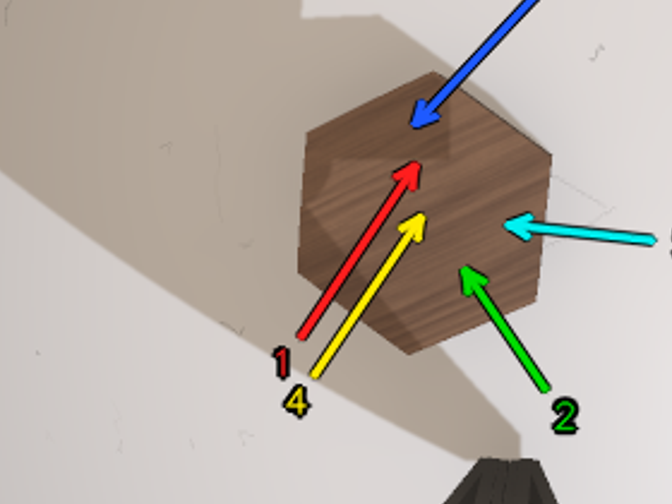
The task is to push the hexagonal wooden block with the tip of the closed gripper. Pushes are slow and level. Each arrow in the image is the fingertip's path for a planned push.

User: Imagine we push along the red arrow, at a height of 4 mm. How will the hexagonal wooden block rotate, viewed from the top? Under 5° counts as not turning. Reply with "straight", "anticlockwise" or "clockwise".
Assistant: clockwise
